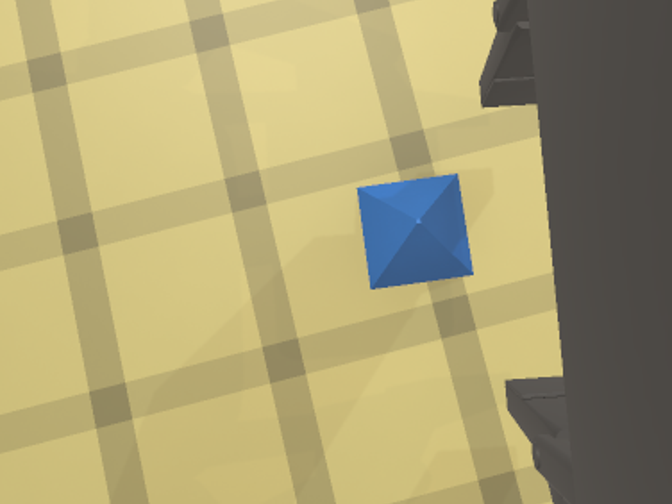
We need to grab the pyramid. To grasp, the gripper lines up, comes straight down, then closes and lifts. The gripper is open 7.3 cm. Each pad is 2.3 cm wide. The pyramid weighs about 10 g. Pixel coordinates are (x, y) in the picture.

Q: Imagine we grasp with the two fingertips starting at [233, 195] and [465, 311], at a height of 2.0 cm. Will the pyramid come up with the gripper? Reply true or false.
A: false
